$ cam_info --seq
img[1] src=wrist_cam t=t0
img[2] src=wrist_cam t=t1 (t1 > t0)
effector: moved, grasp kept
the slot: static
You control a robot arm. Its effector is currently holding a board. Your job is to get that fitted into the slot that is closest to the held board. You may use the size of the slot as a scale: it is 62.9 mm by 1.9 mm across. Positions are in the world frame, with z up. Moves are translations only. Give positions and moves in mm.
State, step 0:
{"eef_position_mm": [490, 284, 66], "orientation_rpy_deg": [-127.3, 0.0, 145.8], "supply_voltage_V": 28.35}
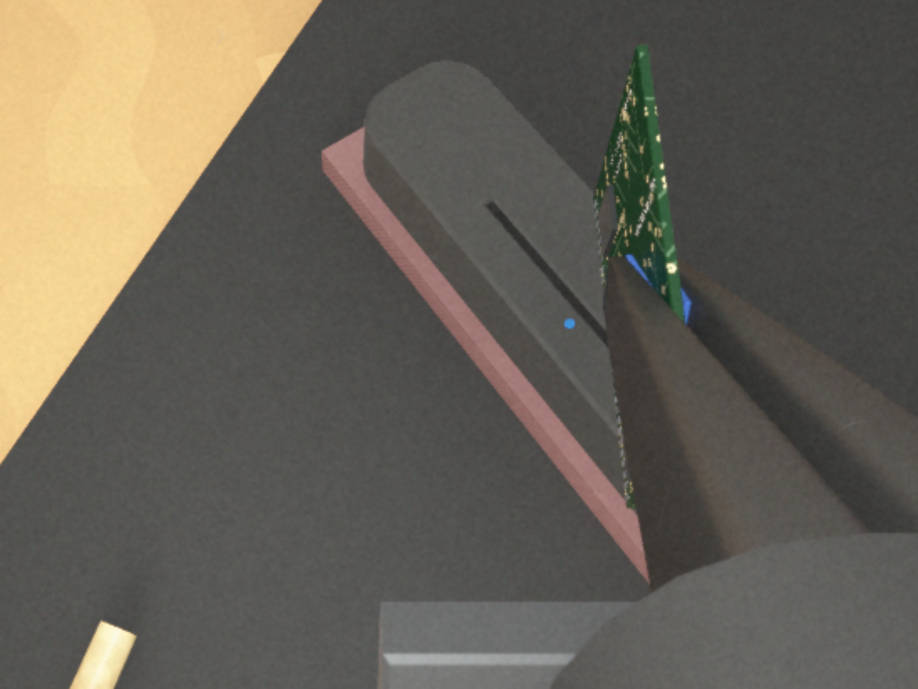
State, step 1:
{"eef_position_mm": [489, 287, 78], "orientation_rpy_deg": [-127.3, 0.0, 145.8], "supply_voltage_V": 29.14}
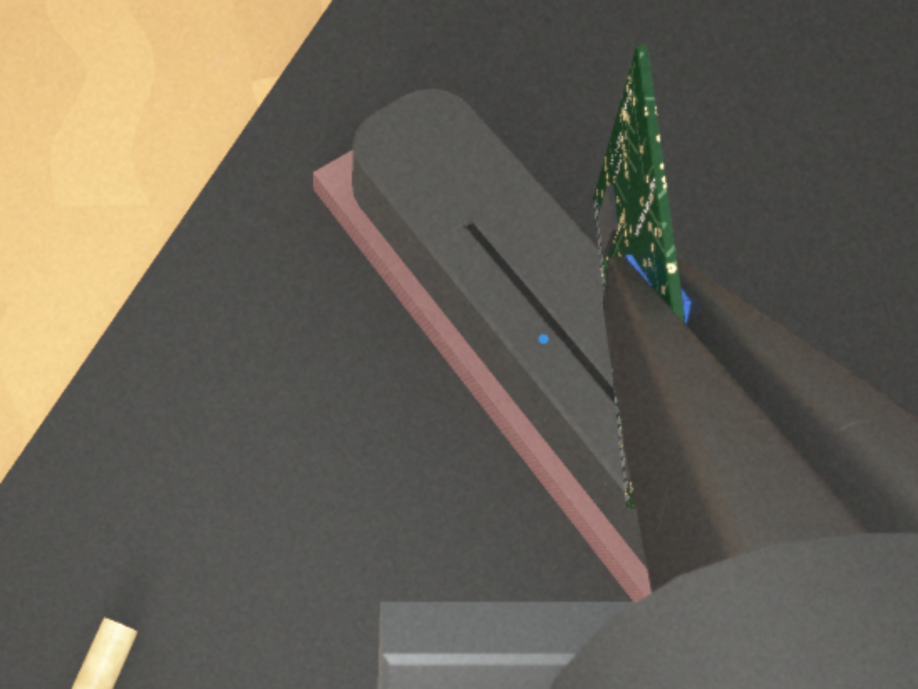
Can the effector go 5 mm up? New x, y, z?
[489, 287, 83]
